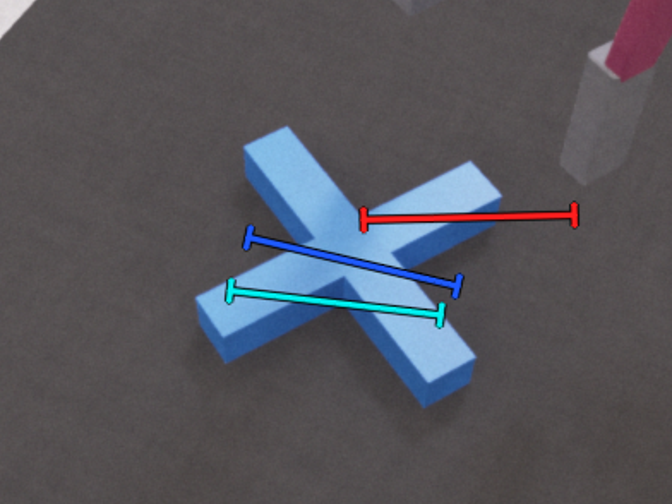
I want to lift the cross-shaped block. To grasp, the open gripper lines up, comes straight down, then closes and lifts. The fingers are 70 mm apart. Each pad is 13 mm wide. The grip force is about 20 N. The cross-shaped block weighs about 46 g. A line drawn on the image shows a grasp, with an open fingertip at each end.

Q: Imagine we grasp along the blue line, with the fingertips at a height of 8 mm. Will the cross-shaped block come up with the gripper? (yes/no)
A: yes
